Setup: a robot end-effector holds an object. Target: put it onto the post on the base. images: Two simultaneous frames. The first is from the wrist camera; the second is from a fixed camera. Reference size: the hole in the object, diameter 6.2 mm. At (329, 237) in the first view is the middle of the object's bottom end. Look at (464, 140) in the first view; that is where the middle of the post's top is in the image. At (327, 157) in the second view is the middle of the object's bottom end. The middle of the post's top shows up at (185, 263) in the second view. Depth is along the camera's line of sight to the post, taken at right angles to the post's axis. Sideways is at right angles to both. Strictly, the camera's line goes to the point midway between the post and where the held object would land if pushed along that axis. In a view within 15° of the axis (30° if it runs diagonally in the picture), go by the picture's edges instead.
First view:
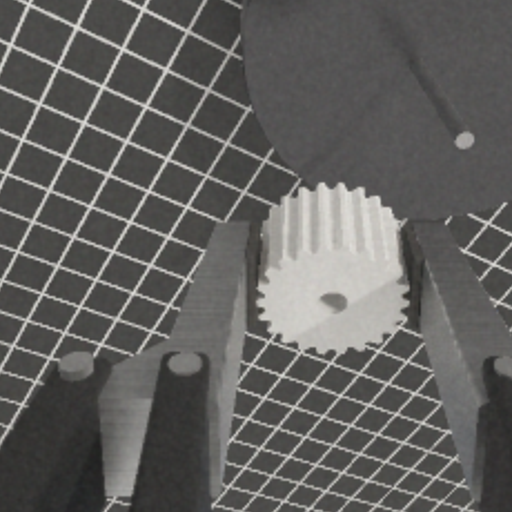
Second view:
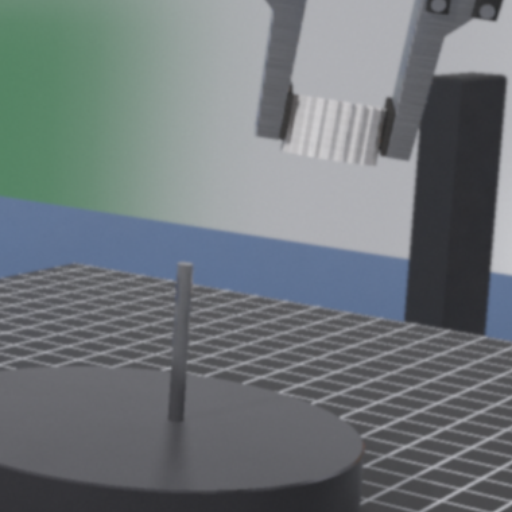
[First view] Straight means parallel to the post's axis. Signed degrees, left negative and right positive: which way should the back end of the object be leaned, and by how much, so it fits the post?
+7°
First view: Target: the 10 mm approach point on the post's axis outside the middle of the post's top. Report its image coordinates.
(476, 159)
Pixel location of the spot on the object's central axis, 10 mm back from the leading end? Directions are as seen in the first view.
(331, 269)
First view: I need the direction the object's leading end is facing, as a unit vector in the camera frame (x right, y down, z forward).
[0.01, -0.51, 0.86]
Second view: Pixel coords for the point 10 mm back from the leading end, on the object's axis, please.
(333, 128)
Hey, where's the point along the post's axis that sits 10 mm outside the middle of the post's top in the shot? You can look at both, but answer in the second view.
(187, 235)
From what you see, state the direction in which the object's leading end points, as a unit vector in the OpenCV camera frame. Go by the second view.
[-0.15, 0.98, 0.08]
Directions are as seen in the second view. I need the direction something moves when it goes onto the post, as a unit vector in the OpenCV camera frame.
[-0.04, 0.99, 0.13]
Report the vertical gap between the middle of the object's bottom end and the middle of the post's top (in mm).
39.4
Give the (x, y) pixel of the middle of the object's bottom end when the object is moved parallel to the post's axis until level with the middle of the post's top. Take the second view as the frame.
(319, 272)
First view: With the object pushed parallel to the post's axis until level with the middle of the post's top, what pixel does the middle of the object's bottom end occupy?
(310, 148)
